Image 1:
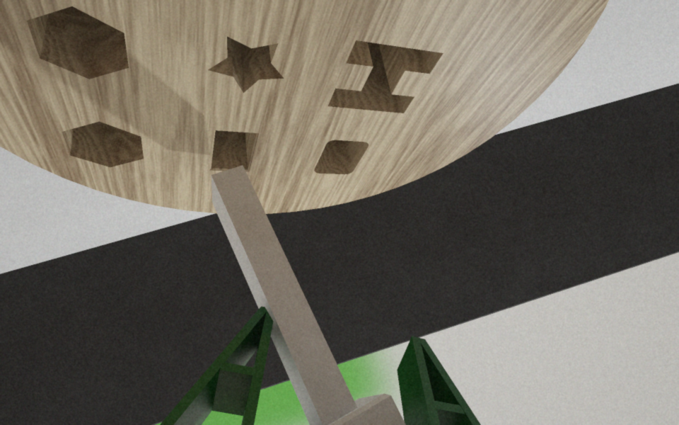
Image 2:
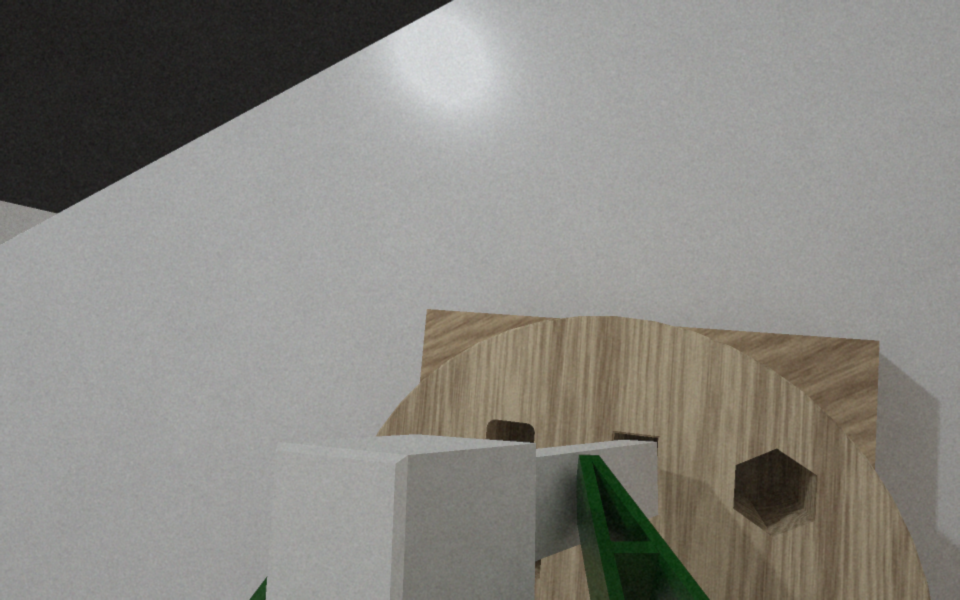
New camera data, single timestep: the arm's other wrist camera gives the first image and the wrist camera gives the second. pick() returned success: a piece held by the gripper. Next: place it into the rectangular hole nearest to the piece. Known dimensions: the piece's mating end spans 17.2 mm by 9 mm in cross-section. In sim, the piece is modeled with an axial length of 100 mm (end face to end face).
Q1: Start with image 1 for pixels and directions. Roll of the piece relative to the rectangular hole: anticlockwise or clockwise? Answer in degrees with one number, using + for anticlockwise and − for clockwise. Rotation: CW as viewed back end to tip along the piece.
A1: 5

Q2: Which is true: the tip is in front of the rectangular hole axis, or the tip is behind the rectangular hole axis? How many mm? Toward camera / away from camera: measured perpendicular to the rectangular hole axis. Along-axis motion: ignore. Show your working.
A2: Tip at [226, 184], rectangular hole at [232, 152]
Gap along the axis ≈ 10.5 mm
Pushed straight in, it lands at [225, 154]
Its miss has a component of 1.6 px away from the viewer
Scale that way ≈ 1.9 px/mm
Offset = 1.6 / 1.9 = 0.8 mm
So: behind, 0.8 mm

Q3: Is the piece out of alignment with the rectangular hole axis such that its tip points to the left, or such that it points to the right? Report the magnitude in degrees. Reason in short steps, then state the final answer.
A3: Tip at [226, 184]
50 mm back along its center line: [300, 345]
If it were straight, that would be at [234, 363]
The difference has a component of 67.4 px to the right
At about 4.06 px/mm, that's 67.4 / 4.06 = 16.6 mm
Its back end leans asin(16.6 / 50) = 19° that way, so its tip points to the left
So: left, 19°

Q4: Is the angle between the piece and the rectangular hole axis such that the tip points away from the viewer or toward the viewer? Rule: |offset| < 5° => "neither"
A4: neither

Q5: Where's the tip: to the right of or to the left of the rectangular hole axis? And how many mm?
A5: left, 2.1 mm
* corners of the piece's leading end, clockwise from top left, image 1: [211, 174], [242, 165], [240, 193], [212, 202]
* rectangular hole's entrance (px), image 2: [633, 473]
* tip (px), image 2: [639, 476]
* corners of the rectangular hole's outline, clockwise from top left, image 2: [614, 432], [658, 438], [653, 514], [609, 507]
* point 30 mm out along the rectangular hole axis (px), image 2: [626, 494]
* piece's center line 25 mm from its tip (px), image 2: [595, 486]
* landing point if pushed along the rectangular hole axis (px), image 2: [641, 469]
